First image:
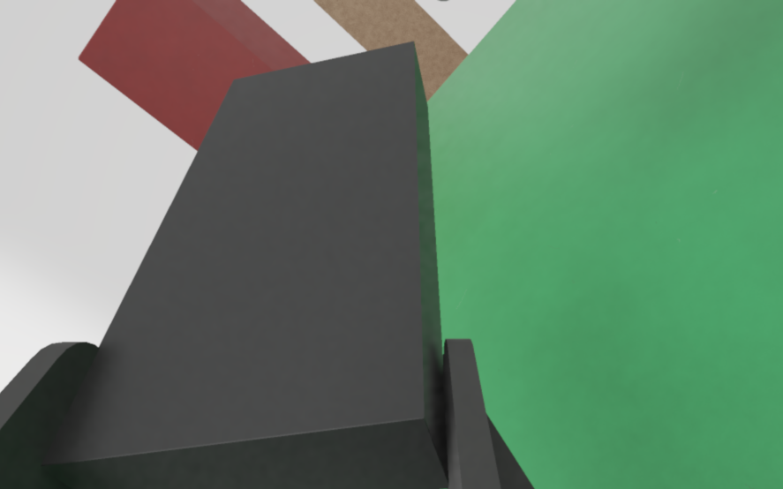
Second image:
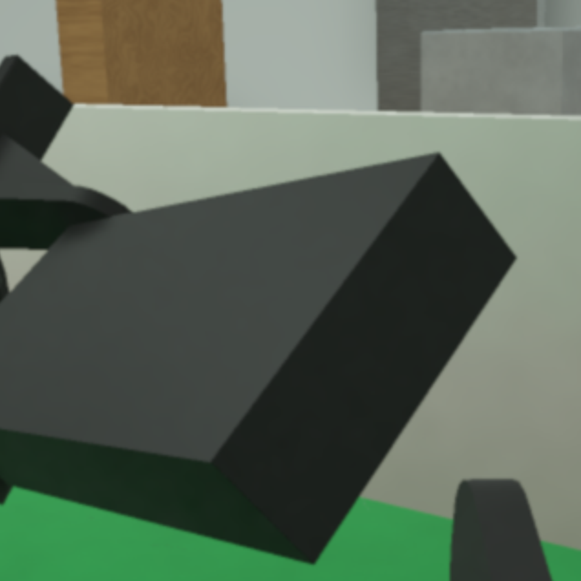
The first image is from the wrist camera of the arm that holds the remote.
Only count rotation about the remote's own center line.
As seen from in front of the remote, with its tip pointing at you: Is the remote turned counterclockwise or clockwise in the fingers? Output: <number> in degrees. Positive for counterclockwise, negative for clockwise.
-12.2
